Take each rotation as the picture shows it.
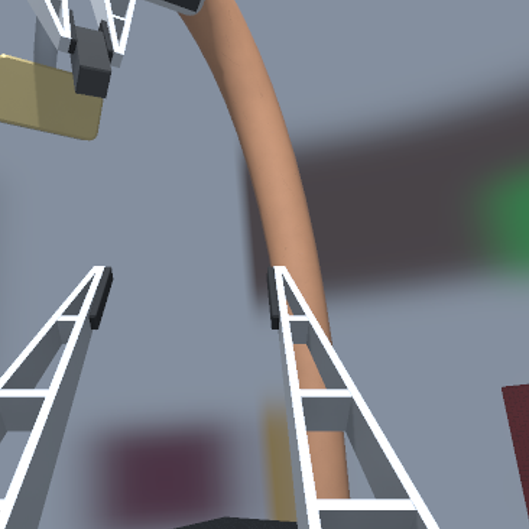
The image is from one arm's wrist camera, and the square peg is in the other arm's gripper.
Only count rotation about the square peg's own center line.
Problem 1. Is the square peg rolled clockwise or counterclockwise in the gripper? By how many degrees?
5 degrees counterclockwise
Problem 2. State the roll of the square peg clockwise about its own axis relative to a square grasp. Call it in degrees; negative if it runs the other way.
-5
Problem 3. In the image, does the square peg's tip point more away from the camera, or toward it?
Toward
